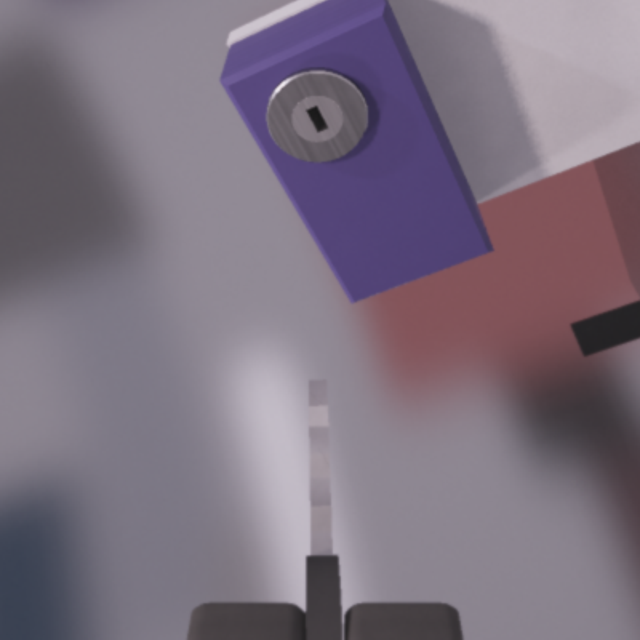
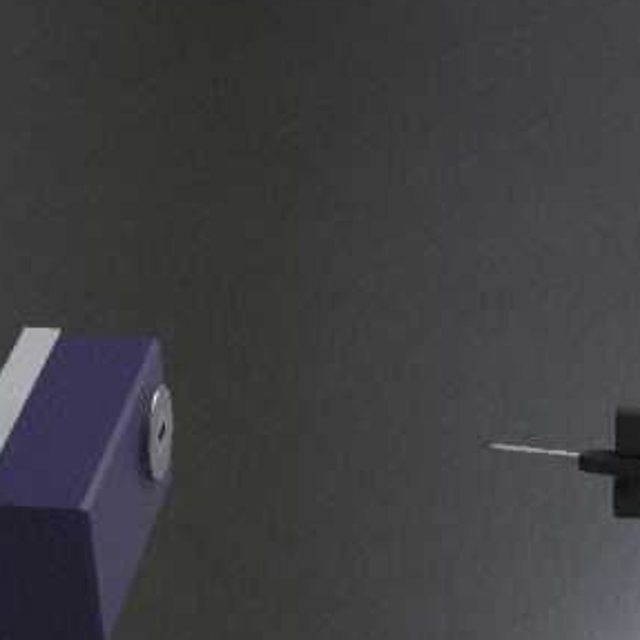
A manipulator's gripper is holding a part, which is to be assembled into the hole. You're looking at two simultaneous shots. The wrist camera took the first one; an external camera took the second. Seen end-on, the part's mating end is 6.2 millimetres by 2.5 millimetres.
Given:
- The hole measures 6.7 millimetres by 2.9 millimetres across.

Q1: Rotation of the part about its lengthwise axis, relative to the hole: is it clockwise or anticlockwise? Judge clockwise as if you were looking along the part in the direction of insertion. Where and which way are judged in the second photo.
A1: clockwise
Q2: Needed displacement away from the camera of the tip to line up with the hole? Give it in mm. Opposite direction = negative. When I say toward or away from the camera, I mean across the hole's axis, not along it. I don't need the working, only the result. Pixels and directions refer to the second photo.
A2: 0.0
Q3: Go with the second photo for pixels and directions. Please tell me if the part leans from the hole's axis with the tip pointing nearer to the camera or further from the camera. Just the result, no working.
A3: further
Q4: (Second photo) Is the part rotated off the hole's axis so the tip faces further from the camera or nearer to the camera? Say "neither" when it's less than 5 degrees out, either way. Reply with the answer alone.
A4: further
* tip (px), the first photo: [317, 383]
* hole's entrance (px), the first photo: [317, 119]
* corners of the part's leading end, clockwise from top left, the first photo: [308, 379], [326, 379], [326, 387], [308, 387]
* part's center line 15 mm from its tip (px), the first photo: [320, 493]
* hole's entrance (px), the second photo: [161, 433]
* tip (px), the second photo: [490, 450]
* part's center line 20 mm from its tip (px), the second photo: [568, 458]
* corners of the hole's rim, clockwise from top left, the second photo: [164, 421], [165, 430], [159, 445], [158, 435]
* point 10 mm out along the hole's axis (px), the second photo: [200, 435]
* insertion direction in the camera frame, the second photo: [-0.99, -0.05, 0.12]
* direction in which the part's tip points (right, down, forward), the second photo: [-0.95, -0.09, 0.29]
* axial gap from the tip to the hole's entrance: 82.7 mm
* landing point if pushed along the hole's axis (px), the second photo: [161, 433]
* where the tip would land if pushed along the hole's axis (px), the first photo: [317, 119]
